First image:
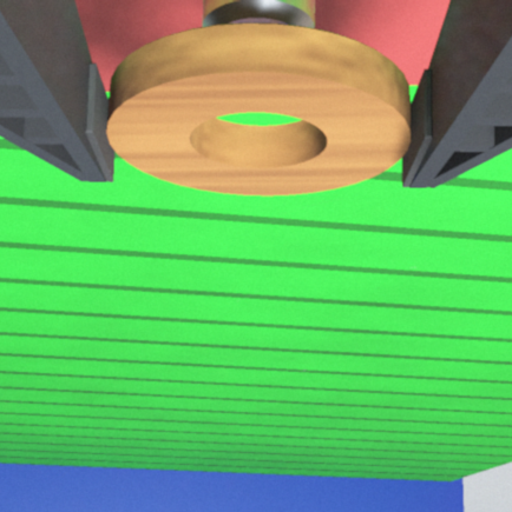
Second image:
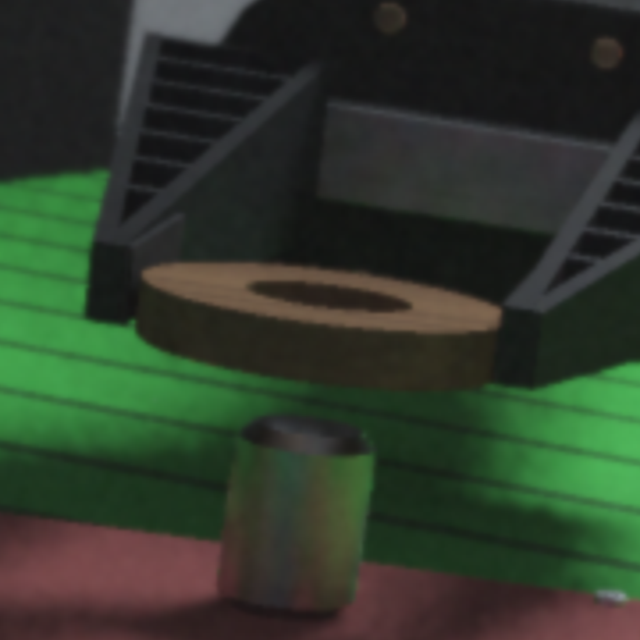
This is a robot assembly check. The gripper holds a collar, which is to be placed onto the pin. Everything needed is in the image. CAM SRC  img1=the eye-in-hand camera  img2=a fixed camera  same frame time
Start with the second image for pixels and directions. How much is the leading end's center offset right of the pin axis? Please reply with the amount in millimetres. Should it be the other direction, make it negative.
0.3

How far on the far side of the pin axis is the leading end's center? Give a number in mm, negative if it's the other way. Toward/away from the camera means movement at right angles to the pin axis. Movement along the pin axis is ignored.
-0.5
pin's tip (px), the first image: (258, 40)
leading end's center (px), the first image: (259, 97)
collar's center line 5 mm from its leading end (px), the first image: (258, 127)
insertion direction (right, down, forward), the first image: [0.02, -0.97, 0.25]
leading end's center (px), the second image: (321, 353)
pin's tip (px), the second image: (308, 425)
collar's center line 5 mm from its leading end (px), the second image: (326, 314)
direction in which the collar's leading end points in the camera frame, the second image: [-0.15, 0.98, 0.10]
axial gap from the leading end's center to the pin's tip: 9.5 mm
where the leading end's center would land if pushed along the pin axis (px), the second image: (311, 426)
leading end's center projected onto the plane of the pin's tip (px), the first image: (260, 41)
